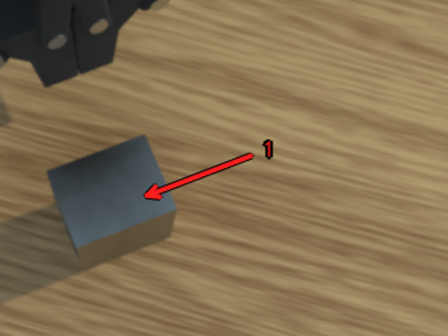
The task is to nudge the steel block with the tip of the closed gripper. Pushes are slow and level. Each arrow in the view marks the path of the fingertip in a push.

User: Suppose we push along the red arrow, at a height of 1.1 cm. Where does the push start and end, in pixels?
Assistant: From (250, 155) to (147, 195)

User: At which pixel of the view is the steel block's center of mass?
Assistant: (112, 206)

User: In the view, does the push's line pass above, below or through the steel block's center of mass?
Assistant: Through it

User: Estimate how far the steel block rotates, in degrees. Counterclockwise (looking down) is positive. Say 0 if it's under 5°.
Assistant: 0
